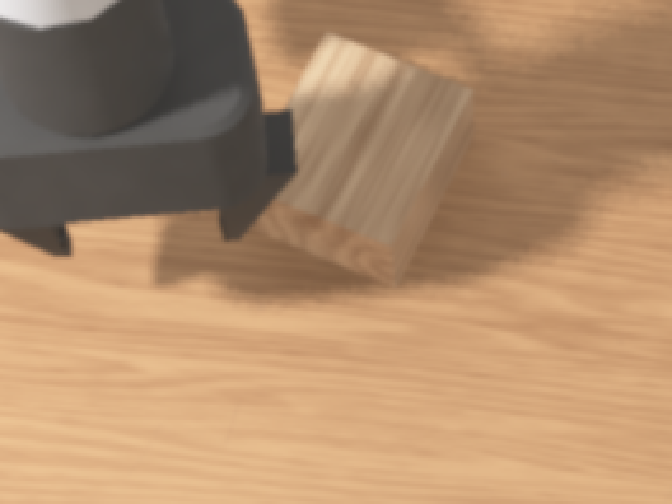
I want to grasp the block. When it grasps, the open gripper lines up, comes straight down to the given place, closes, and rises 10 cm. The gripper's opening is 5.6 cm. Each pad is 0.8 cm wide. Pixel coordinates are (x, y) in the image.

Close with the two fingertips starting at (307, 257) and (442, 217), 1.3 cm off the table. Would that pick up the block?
No.
